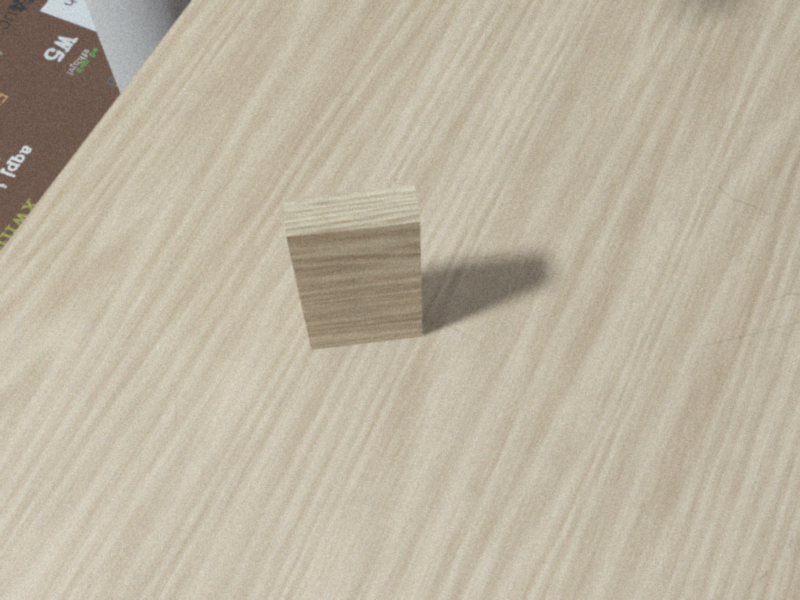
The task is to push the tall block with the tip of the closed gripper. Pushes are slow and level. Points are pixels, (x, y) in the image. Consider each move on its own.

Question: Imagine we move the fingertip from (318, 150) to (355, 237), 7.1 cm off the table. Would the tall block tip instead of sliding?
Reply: Yes

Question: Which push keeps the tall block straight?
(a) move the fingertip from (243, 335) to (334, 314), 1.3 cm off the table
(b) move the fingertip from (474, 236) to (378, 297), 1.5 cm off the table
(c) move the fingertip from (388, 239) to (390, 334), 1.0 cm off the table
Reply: (a)
